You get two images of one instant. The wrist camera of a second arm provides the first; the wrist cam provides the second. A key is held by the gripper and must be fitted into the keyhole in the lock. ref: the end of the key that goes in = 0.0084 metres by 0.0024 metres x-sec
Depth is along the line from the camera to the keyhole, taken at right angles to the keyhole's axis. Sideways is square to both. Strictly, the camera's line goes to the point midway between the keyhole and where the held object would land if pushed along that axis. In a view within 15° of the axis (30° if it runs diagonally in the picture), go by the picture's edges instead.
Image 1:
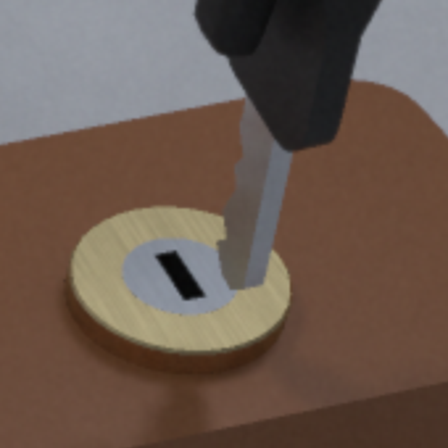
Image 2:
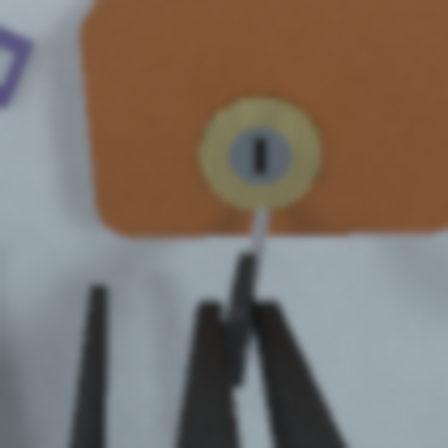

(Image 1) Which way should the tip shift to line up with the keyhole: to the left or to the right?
left

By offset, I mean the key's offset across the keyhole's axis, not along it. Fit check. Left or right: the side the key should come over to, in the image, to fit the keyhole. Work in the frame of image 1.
Left

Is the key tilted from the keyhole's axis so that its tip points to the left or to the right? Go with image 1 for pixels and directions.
right

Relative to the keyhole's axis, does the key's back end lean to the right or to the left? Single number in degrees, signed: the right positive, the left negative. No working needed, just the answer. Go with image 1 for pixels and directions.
-4

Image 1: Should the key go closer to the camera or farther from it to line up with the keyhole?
Farther

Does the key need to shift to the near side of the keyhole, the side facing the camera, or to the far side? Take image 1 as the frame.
far

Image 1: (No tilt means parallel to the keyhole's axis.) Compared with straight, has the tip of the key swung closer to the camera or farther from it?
farther

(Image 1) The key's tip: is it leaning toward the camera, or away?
away

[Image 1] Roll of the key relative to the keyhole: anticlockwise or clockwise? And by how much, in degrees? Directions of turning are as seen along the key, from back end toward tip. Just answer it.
clockwise, 4°
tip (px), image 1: (235, 279)
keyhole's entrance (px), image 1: (179, 275)
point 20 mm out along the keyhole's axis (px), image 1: (213, 152)
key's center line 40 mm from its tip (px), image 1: (290, 7)
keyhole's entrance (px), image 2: (260, 156)
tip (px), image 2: (262, 218)
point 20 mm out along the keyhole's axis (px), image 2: (261, 196)
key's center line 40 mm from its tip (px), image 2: (240, 325)
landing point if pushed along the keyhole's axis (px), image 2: (262, 200)
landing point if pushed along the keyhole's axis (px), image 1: (219, 332)

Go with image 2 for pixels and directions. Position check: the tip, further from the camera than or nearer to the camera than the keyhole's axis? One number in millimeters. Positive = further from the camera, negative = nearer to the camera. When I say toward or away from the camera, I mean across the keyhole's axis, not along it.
10.8

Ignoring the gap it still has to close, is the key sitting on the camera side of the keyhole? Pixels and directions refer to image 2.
No

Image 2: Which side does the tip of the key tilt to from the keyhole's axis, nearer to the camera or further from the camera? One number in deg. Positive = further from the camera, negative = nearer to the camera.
-2
